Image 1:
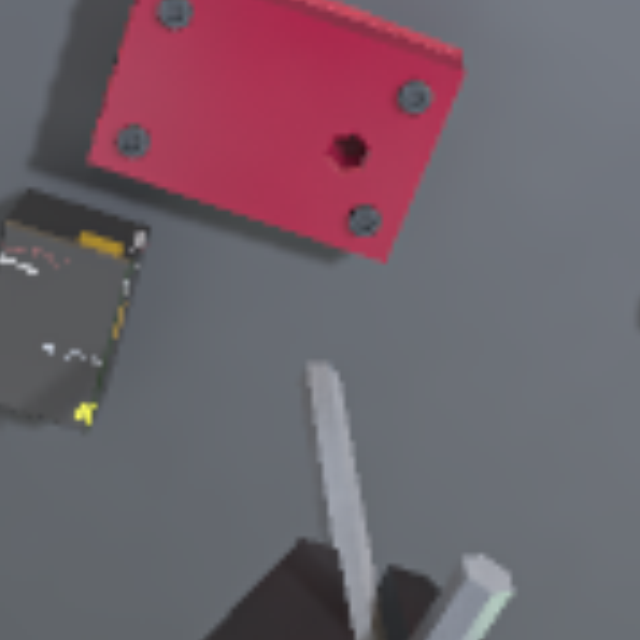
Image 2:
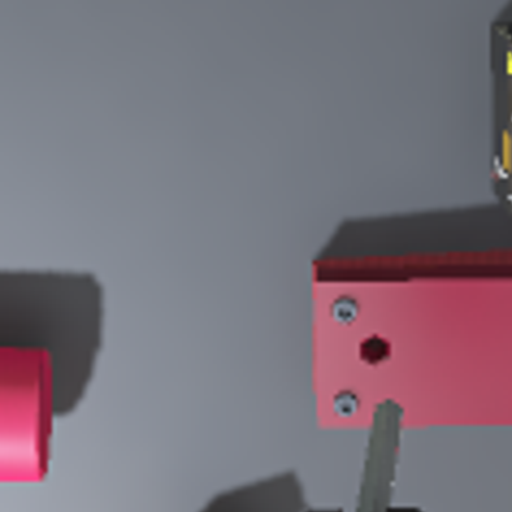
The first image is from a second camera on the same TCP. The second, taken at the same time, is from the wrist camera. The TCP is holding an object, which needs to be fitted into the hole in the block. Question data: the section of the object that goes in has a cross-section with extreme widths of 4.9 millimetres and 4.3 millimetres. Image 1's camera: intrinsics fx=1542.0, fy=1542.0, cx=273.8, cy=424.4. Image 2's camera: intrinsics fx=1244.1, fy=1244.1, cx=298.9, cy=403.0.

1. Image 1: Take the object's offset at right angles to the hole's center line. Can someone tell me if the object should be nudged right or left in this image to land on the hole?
It should be nudged right.
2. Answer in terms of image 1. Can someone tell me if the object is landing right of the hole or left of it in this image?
It's landing left of it.
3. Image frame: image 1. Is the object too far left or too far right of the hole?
left
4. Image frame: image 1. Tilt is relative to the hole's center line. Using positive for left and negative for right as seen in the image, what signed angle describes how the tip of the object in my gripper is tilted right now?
5°
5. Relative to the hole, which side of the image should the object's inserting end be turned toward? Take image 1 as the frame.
Right
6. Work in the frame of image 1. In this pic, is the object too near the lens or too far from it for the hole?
Too far
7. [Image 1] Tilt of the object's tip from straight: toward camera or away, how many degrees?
Toward, 6°
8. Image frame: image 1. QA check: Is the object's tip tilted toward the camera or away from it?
The tip is tilted 6° toward the camera.
